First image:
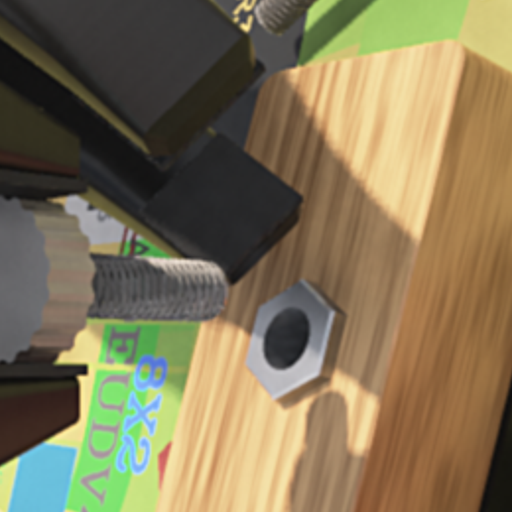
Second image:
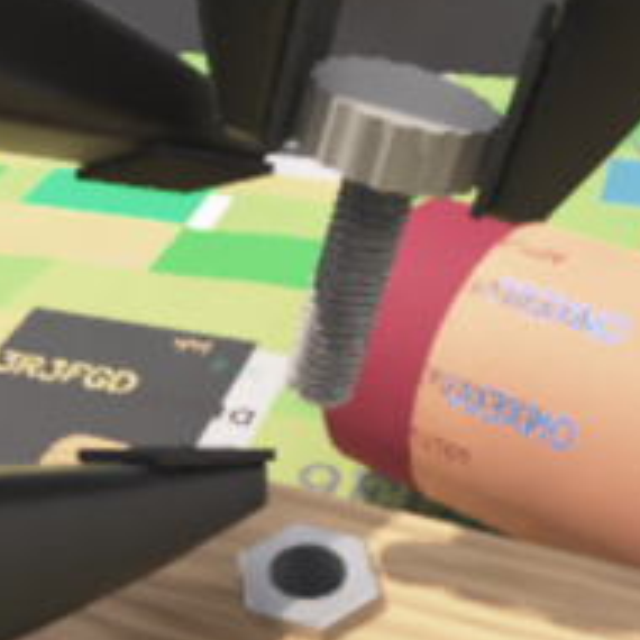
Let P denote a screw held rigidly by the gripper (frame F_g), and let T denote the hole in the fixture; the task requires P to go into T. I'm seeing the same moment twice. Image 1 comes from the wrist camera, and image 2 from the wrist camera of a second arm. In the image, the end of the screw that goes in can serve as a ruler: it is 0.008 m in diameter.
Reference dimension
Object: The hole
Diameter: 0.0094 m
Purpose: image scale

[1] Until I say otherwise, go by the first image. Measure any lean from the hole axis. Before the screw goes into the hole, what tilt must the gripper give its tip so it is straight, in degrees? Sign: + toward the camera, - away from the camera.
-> +11°
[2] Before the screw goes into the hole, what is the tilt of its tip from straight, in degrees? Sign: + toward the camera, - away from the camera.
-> -11°
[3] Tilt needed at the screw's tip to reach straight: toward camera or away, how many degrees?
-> Toward, 11°
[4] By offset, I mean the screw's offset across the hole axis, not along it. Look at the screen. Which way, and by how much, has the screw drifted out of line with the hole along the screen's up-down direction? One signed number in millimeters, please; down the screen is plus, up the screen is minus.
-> -2.5 mm
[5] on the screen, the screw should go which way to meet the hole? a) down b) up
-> a
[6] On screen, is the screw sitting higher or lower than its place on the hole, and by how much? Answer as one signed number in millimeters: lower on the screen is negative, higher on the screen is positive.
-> +2.5 mm
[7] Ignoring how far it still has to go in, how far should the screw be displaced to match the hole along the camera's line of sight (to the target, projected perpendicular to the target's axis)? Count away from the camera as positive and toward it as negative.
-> +6.8 mm
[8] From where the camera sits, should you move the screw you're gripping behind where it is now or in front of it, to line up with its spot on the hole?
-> Behind
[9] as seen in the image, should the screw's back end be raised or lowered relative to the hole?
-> it should be raised.
